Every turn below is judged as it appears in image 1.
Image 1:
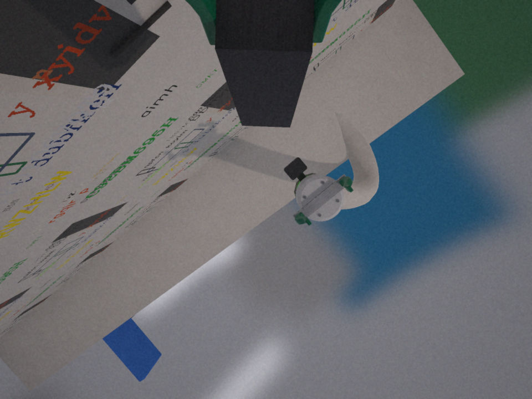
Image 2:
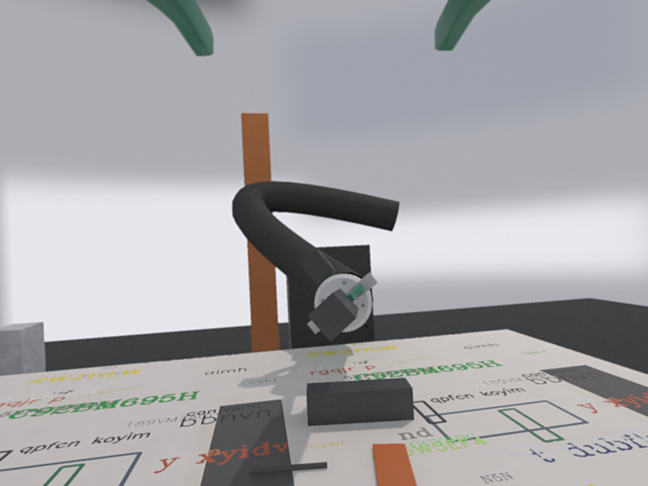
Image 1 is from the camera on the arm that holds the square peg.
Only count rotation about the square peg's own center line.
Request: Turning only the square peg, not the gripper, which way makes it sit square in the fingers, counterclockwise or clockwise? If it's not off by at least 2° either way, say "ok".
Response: Counterclockwise
